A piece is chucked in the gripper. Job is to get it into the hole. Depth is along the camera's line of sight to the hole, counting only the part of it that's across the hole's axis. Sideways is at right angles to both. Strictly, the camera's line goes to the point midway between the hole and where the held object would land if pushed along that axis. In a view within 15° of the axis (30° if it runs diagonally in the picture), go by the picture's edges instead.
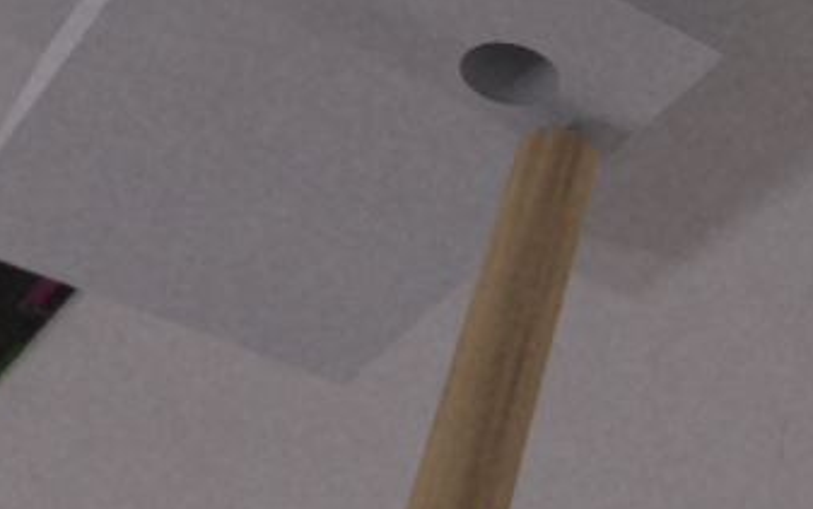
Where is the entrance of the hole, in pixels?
(510, 75)

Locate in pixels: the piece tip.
(559, 149)

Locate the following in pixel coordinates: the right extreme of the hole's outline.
(559, 87)

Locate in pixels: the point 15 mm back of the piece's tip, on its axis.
(510, 322)

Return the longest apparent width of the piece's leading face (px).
67

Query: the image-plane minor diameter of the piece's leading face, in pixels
42

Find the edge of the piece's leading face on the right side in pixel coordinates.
(592, 157)

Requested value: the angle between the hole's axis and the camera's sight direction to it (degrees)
52

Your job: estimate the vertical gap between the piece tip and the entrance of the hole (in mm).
2

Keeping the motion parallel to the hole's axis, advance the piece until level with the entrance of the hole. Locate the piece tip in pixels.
(564, 129)

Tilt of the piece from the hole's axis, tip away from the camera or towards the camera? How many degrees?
4° away

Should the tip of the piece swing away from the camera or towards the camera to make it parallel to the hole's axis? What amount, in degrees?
4° towards

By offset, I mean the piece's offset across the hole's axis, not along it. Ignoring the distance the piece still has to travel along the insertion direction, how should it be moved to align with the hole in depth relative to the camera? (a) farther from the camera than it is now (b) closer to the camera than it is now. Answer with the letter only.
b

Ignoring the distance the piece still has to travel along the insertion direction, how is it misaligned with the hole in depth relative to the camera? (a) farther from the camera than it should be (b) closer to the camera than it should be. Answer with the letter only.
a

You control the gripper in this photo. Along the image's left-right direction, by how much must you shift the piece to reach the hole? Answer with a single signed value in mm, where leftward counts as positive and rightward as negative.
+5 mm

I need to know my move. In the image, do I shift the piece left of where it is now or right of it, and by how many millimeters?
Left of it, 5 mm
